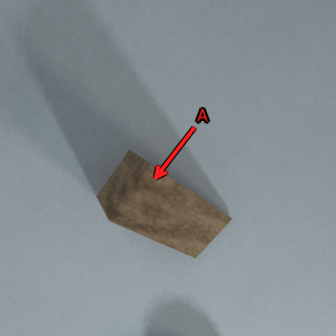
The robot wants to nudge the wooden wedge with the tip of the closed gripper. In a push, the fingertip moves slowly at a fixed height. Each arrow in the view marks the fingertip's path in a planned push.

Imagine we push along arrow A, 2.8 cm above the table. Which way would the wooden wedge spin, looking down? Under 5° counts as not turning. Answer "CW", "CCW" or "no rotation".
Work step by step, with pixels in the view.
The push goes from [193, 128] to [156, 177].
In the view, it goes mostly down.
The center of mass is at [157, 205]. Projected to the push's height, it's at [168, 216].
The push's line passes left of the center of mass.
Pushing down, left of the center of mass, turns it counterclockwise.
Answer: CCW
